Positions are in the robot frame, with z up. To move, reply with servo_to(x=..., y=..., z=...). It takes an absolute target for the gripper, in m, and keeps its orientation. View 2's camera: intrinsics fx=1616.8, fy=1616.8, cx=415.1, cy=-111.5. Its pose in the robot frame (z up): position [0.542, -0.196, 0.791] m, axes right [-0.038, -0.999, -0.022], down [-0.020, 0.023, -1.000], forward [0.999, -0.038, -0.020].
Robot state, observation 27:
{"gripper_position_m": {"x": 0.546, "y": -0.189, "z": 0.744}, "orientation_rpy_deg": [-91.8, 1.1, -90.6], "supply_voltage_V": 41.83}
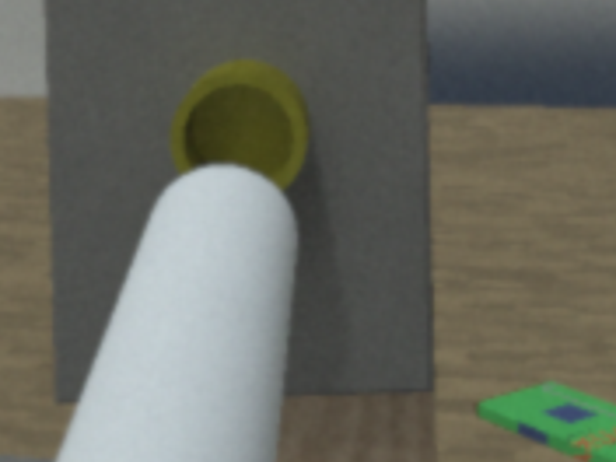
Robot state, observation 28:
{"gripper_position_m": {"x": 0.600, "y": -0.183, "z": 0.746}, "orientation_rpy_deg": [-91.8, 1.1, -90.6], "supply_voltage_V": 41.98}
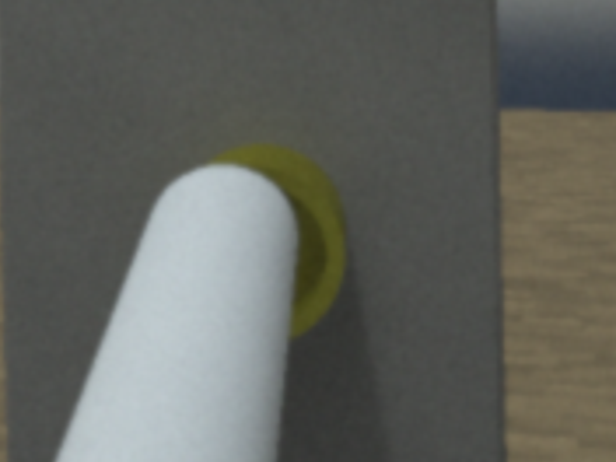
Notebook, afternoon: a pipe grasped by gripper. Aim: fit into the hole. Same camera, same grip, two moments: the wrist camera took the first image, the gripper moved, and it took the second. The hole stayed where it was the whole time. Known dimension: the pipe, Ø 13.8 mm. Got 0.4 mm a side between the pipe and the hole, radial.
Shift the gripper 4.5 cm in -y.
servo_to(x=0.600, y=-0.228, z=0.746)
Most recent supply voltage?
41.98 V
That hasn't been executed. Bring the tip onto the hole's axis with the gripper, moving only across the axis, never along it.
servo_to(x=0.600, y=-0.185, z=0.742)
